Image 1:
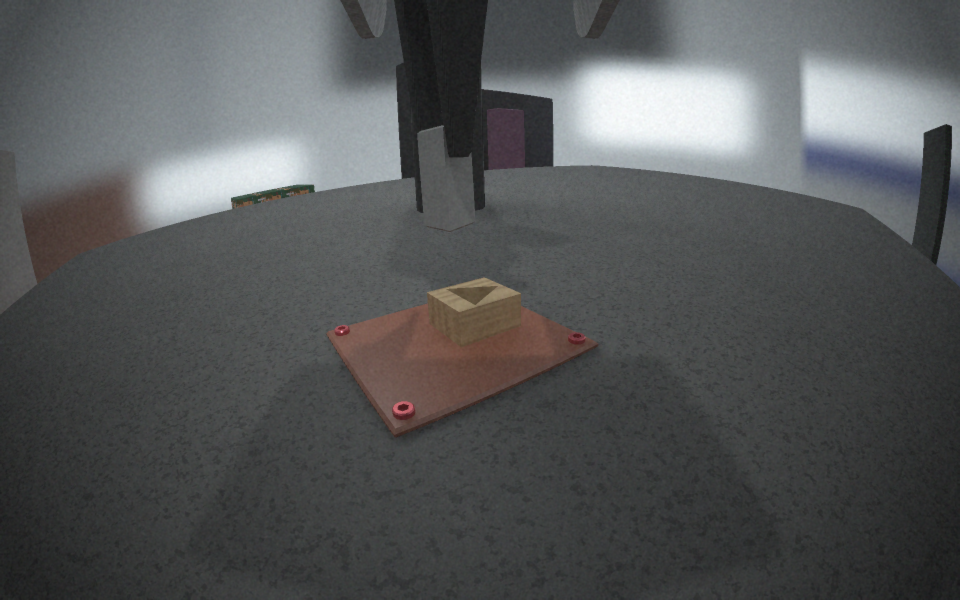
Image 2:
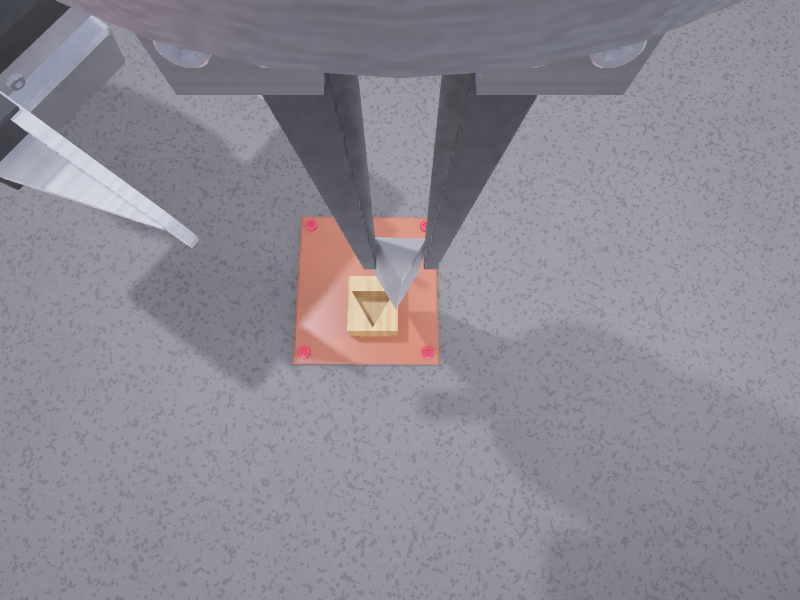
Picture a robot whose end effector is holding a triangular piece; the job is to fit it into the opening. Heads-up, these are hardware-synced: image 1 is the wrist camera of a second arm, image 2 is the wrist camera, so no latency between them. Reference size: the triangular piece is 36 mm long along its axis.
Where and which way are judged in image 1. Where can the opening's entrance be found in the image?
[473, 292]

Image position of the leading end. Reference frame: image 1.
[450, 227]

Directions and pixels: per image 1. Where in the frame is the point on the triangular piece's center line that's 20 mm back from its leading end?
[446, 172]

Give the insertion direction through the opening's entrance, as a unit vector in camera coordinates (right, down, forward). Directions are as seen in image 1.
[0.03, 0.92, 0.38]

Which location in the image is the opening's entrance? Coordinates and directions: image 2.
[373, 303]

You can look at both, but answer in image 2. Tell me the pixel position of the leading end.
[395, 284]

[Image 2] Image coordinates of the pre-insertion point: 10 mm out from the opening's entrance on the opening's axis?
[372, 297]

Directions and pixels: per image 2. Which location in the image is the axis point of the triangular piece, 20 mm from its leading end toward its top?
[398, 268]

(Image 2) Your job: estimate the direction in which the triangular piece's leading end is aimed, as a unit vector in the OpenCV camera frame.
[-0.06, 0.26, 0.96]

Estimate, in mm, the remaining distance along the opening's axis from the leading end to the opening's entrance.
22.7 mm

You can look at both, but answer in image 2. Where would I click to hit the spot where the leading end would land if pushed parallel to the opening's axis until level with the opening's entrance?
[395, 298]

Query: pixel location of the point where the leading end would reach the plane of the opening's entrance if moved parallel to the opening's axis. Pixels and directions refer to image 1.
[453, 286]

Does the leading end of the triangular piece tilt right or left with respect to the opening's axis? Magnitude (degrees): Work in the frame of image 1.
1° right

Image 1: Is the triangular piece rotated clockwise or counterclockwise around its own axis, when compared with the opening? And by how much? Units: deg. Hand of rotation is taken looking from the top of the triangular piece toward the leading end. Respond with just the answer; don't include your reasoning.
0°

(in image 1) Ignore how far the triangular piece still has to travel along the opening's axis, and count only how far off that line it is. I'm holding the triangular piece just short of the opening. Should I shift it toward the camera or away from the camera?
I should shift it toward the camera.

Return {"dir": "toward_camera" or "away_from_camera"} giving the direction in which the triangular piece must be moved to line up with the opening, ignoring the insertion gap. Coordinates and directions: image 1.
{"dir": "toward_camera"}

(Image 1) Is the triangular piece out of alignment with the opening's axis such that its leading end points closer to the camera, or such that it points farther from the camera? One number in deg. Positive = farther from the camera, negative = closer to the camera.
-2

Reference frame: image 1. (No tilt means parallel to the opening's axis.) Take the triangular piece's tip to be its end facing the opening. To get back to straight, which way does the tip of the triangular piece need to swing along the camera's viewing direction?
Away from the camera

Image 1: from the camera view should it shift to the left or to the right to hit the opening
to the right

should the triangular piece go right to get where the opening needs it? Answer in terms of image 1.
yes
